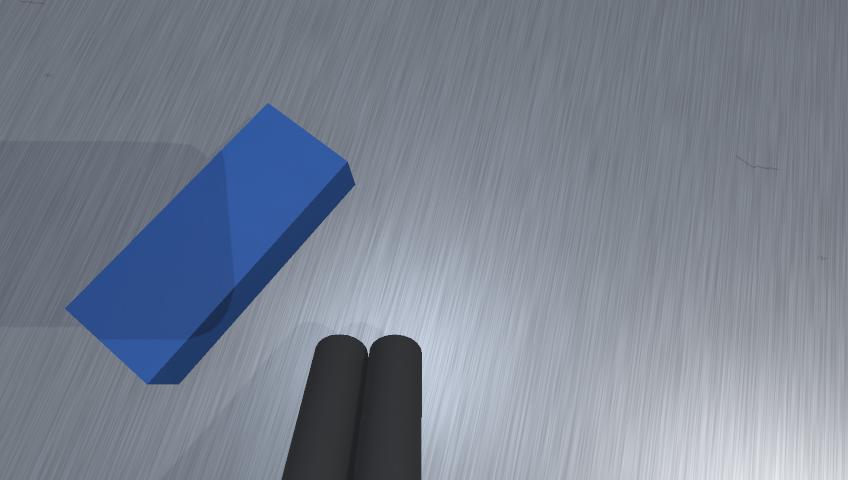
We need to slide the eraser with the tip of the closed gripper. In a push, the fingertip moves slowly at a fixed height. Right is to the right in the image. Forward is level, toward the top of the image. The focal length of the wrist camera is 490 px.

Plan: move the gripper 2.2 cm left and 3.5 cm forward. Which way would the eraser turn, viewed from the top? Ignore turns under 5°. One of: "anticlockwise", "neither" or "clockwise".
anticlockwise
